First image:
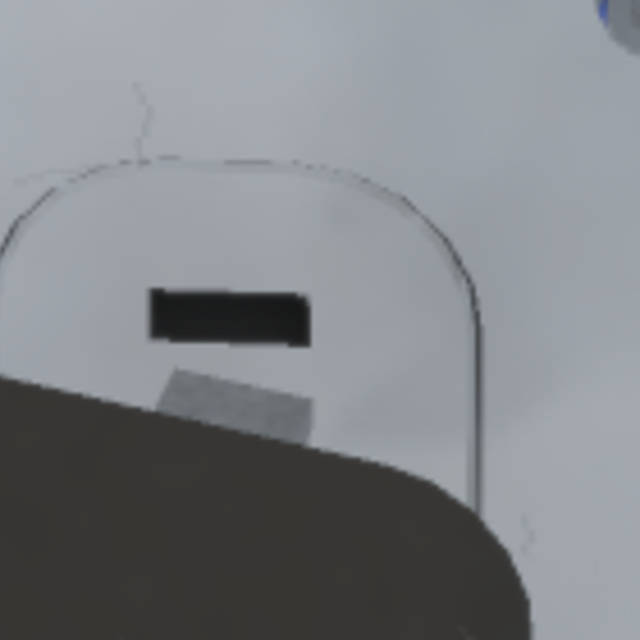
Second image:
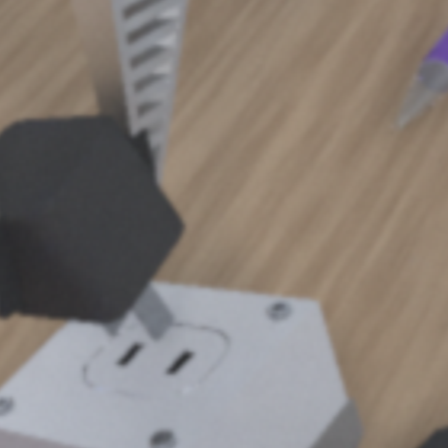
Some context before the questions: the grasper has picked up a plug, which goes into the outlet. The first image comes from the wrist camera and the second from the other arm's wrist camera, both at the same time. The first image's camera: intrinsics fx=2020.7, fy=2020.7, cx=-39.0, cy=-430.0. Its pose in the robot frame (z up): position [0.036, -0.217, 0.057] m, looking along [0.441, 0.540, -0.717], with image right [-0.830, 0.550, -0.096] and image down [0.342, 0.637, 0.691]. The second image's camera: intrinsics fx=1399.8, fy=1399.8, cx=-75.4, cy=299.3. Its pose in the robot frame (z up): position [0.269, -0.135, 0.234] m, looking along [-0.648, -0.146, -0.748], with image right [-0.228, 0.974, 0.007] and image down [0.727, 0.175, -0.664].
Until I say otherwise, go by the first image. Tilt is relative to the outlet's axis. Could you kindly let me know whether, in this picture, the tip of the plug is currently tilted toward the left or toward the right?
The tip is tilted toward the right.
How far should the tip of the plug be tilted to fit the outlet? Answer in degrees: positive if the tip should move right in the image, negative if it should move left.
-13°
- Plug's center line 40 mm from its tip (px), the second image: (37, 186)
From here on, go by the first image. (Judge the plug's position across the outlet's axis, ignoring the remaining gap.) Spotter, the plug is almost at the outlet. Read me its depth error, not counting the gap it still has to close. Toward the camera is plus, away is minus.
+1 mm
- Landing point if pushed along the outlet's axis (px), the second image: (152, 356)
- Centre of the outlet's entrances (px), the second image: (154, 358)
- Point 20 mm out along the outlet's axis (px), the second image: (124, 277)
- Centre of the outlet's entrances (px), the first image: (231, 431)
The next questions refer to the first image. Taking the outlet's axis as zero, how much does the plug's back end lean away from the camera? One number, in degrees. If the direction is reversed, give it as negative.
-5
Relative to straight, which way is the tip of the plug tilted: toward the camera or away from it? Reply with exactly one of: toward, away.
away
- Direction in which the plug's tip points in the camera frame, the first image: [0.36, -0.15, 0.92]
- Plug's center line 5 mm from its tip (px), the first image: (211, 591)
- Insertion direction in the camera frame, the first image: [0.14, -0.25, 0.96]
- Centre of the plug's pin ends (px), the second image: (142, 328)
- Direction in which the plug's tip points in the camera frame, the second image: [0.56, 0.68, 0.47]
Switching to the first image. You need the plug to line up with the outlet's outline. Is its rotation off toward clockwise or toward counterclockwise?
It's off toward clockwise.
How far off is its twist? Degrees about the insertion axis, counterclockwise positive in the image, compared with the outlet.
-3
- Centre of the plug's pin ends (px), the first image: (238, 523)
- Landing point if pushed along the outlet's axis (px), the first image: (240, 418)
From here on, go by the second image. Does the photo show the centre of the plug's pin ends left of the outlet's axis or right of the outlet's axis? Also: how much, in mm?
0 mm
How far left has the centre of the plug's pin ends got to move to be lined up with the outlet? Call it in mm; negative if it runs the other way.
0
